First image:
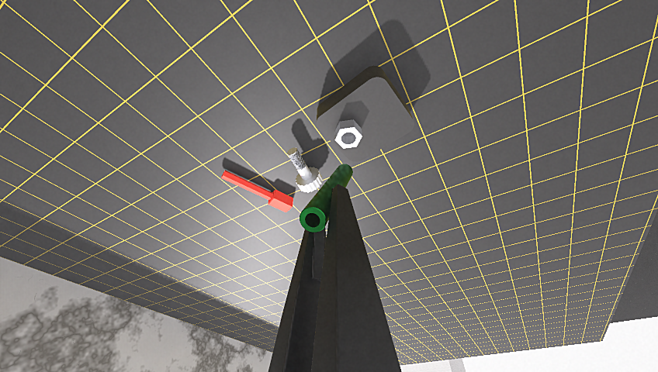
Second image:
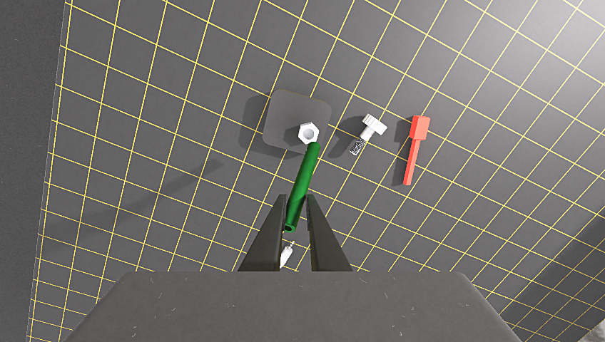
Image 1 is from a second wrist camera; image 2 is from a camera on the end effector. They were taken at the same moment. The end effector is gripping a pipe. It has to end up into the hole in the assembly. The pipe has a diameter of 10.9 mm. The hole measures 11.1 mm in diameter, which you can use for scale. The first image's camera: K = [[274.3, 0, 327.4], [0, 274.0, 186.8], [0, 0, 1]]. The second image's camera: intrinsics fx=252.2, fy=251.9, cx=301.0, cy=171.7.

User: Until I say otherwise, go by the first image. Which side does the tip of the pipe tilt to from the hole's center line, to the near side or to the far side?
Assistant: Far side

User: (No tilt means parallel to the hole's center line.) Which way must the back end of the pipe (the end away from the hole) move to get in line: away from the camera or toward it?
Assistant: Away from the camera

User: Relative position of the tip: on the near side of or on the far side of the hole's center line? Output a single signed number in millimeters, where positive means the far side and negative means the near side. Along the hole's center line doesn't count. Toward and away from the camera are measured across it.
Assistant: 1

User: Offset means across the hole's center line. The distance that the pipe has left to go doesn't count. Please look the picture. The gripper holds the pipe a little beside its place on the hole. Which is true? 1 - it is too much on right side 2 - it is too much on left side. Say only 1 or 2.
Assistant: 2

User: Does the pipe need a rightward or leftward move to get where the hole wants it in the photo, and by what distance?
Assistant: Rightward, 4 mm

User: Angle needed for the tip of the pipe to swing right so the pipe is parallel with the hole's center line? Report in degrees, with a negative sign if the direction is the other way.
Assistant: -9

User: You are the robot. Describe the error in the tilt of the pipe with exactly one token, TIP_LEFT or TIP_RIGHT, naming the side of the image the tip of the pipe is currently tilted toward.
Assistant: TIP_RIGHT
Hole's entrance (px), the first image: (348,138)
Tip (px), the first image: (344,171)
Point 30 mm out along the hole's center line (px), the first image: (350,165)
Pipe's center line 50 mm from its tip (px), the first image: (328,196)
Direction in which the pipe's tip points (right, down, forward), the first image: [0.22, -0.29, 0.93]
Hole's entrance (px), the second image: (308,134)
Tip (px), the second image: (314,146)
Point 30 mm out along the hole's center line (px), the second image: (310,141)
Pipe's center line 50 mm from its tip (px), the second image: (298,193)
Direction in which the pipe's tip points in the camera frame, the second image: [0.25, -0.72, 0.65]
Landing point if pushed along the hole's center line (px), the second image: (312,137)
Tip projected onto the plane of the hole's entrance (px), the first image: (342,139)

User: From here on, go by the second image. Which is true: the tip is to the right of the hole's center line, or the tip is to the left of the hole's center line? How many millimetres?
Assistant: Right, 3 mm

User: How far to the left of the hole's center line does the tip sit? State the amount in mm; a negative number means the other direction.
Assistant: -3
